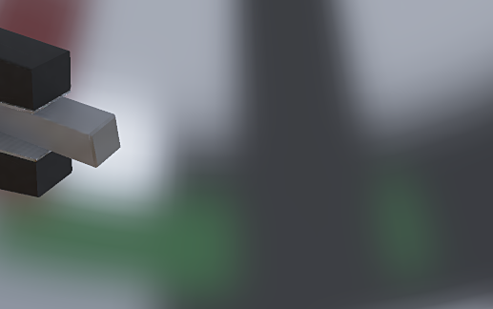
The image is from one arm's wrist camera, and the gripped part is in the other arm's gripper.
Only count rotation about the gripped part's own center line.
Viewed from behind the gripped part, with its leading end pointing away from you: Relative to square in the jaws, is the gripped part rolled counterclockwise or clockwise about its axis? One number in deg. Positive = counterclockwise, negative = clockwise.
-13
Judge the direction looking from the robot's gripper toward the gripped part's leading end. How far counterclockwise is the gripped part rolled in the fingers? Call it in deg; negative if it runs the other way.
-13
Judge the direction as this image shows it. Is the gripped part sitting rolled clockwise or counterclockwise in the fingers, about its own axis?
counterclockwise
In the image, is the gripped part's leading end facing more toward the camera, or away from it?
toward
